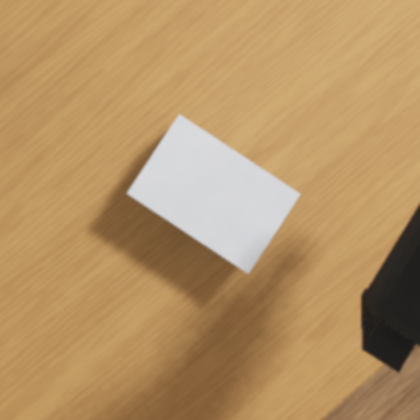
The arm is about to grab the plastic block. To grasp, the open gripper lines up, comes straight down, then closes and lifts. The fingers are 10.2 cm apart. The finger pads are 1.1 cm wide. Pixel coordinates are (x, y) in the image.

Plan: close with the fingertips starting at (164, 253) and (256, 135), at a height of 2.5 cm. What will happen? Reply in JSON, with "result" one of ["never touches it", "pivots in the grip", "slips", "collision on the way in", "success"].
{"result": "success"}
